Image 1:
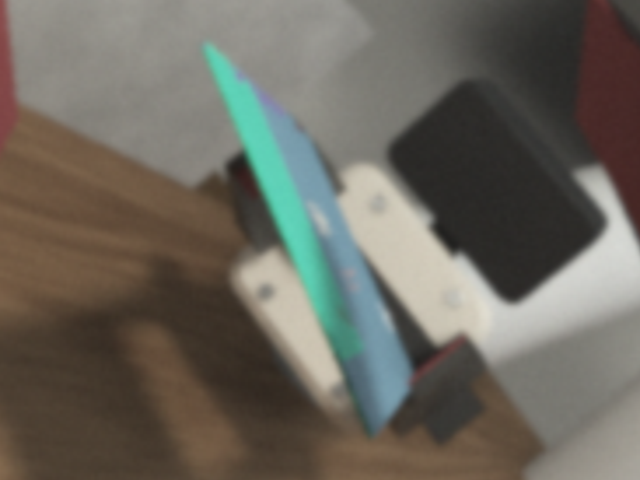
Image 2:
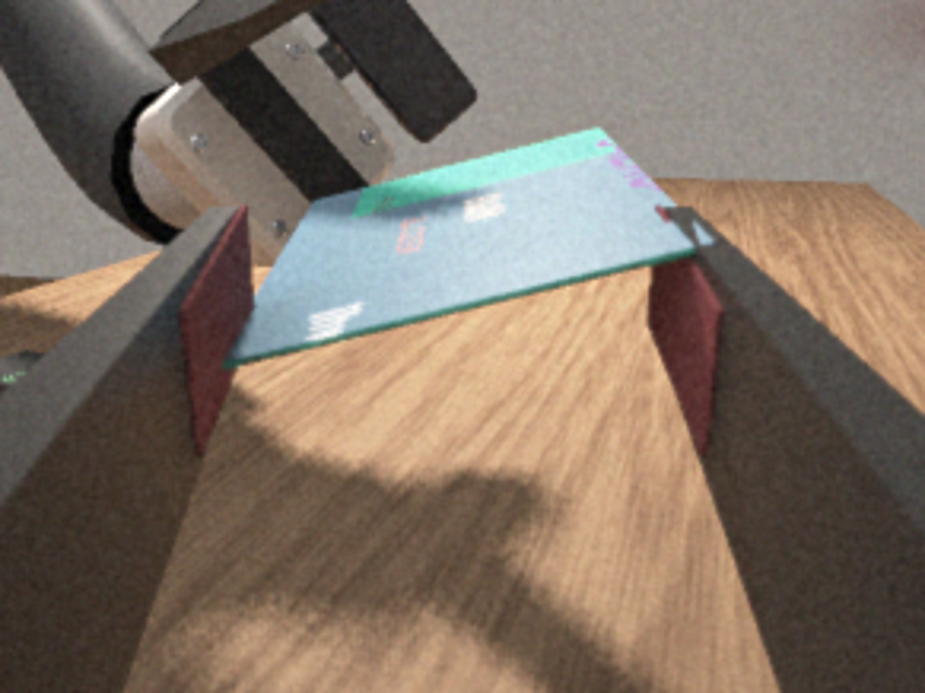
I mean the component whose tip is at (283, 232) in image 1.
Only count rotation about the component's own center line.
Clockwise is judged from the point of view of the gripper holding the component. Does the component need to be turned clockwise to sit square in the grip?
Yes

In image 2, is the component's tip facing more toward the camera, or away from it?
Away

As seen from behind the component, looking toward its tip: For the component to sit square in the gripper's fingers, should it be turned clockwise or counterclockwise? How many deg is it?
Clockwise, 14°

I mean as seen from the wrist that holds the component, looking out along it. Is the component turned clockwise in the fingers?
No

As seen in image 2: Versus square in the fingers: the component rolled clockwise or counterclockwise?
Counterclockwise
